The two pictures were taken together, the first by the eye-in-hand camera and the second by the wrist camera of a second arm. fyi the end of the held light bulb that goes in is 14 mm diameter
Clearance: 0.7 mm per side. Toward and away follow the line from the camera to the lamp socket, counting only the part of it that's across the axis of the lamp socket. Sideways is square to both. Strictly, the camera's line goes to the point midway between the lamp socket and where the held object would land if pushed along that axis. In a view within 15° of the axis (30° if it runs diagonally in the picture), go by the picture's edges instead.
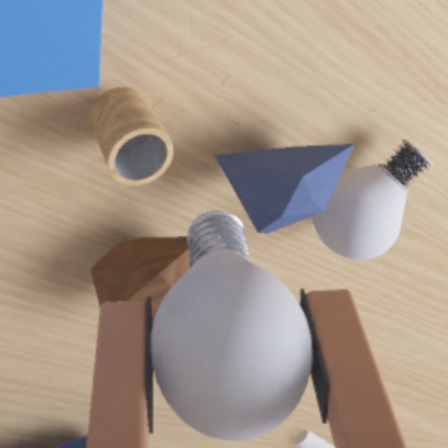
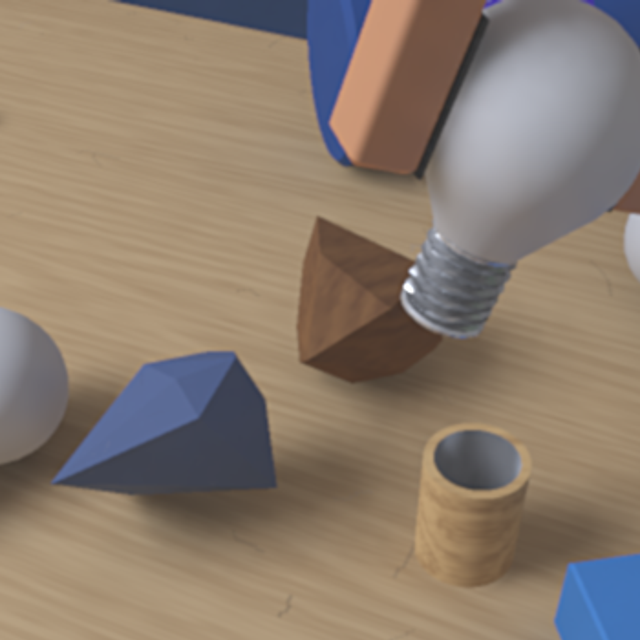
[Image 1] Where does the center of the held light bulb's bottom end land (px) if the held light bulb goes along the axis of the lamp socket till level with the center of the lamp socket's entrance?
[171, 156]
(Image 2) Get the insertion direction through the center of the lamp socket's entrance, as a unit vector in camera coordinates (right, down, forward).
[-0.03, 0.73, 0.68]
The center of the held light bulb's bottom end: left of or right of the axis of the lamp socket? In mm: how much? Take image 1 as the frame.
right, 7.4 mm
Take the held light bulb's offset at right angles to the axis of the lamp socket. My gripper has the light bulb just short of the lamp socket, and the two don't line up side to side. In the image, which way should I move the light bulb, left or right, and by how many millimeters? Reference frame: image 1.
Left, 7.4 mm
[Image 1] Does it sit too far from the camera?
Yes.
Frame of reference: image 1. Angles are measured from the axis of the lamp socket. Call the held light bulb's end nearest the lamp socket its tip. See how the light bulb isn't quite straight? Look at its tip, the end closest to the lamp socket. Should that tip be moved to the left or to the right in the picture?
Left
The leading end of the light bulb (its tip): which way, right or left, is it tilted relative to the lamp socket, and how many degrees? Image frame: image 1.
Right, 16°
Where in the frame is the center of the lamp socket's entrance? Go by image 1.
[141, 157]
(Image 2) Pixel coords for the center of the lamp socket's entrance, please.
[477, 459]
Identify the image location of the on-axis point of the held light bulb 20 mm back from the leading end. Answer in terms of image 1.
[224, 297]
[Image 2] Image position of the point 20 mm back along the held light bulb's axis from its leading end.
[496, 198]
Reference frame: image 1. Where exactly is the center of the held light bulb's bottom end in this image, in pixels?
[216, 232]
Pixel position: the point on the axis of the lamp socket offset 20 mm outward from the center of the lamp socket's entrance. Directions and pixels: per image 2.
[490, 370]
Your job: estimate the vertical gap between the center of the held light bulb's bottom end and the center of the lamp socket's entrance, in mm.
31.8 mm
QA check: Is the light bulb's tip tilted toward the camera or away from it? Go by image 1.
The tip is tilted 9° away from the camera.
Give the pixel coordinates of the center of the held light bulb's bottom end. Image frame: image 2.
[441, 312]
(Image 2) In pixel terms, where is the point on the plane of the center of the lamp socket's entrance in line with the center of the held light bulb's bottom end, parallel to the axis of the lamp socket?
[426, 461]
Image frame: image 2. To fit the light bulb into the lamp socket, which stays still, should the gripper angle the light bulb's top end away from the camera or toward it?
Angle the top end 6 degrees toward the camera.
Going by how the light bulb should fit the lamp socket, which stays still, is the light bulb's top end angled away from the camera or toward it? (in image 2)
The top end is angled 6 degrees away from the camera.
